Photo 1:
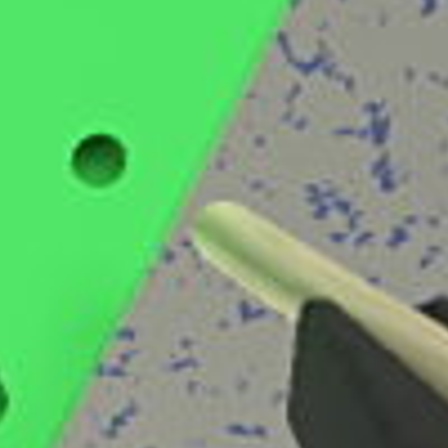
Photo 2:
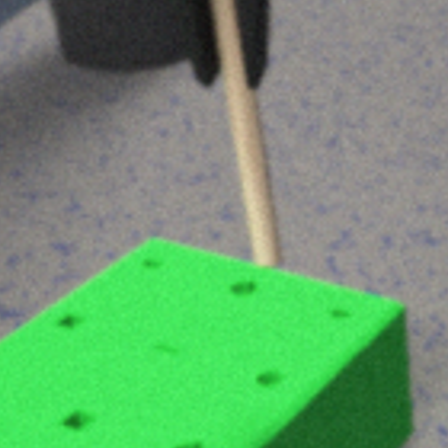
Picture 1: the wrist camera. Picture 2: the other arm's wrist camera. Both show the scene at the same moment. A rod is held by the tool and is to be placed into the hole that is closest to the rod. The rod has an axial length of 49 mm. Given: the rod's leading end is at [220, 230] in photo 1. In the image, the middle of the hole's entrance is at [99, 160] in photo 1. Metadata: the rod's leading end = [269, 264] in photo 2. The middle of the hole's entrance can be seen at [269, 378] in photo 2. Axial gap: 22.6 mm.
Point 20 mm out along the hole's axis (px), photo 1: [170, 229]
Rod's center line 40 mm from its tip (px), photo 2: [228, 8]
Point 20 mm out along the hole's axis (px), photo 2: [253, 279]
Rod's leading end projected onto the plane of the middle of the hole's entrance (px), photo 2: [286, 376]
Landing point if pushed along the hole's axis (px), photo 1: [133, 152]
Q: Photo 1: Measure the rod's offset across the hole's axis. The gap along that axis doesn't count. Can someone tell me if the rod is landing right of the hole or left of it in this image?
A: It's landing right of it.
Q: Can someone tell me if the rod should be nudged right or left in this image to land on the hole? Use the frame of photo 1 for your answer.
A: It should be nudged left.
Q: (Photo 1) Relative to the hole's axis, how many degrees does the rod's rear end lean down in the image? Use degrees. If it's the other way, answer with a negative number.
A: -6
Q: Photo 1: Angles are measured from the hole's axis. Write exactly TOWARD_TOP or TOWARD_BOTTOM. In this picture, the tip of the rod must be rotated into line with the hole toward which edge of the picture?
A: TOWARD_TOP
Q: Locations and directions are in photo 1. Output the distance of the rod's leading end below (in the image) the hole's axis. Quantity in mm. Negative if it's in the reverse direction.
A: -1
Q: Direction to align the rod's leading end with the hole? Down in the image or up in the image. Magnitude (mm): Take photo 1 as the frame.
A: Down, 1 mm
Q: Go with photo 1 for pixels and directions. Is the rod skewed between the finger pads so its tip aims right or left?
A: Right
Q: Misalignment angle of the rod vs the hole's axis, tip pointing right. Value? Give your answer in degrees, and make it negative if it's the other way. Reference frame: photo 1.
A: 2
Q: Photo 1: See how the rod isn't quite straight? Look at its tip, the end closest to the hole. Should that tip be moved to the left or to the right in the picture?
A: Left
